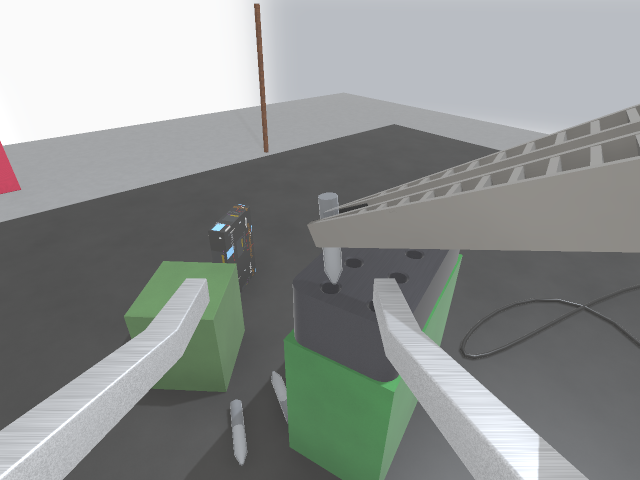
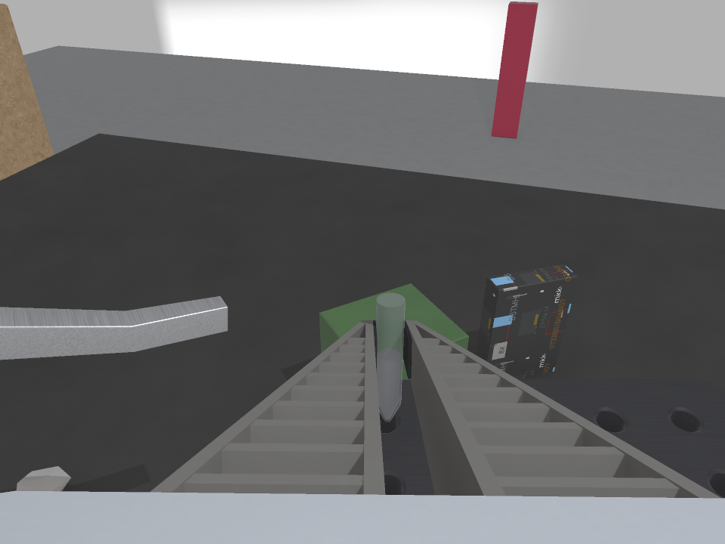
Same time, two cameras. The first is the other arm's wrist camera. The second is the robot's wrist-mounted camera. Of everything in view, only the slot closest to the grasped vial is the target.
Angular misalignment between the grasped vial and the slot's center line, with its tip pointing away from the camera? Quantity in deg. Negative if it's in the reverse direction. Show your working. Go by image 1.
If it were straight, the grasped vial would be seen about 52° from end-on
It's seen about 55° from end-on
Its top leans 55 - 52 = 3° further from the camera, so its tip points nearer to the camera
=> -3

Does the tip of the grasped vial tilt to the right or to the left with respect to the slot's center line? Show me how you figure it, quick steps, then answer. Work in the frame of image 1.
Tip at (334, 283)
30 mm back along its center line: (330, 225)
If it were straight, that would be at (336, 227)
The difference has a component of 6.6 px to the left
At about 2.35 px/mm, that's 6.6 / 2.35 = 2.8 mm
Its top leans asin(2.8 / 30) = 5° that way, so its tip points to the right
=> right
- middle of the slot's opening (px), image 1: (330, 286)
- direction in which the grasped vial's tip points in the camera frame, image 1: [0.08, 0.88, 0.47]
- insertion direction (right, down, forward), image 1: [-0.01, 0.86, 0.52]
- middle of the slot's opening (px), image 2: (384, 420)
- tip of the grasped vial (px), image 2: (387, 419)
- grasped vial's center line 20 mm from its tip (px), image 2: (388, 368)
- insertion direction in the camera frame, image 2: [0.00, 0.84, 0.55]
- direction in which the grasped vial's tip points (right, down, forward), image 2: [0.00, 0.89, 0.45]
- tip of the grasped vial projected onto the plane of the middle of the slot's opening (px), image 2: (387, 423)
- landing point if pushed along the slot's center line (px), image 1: (334, 286)

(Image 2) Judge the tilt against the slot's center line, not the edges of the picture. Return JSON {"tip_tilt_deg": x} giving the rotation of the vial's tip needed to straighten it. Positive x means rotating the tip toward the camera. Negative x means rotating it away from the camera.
{"tip_tilt_deg": -6}
